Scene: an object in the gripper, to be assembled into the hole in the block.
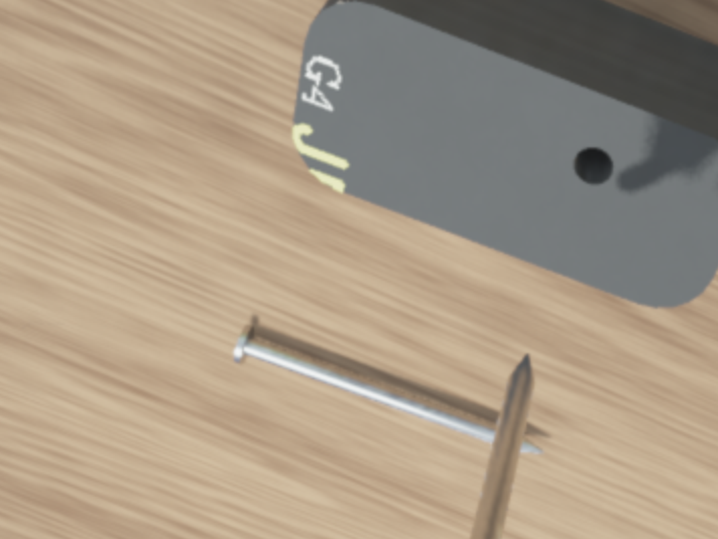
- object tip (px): (527, 354)
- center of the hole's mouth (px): (593, 166)
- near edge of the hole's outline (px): (599, 148)
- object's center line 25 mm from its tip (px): (490, 517)
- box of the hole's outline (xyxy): [573, 147, 613, 184]
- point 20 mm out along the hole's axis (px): (561, 262)
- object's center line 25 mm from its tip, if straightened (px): (475, 511)
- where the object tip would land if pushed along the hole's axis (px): (572, 221)
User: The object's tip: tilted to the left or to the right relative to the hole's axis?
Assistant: left
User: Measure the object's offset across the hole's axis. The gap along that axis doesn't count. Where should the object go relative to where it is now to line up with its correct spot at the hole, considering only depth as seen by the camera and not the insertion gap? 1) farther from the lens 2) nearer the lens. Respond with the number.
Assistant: 2
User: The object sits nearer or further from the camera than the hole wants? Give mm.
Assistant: Further, 8 mm.
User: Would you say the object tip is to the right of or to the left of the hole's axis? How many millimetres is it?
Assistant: 0 mm
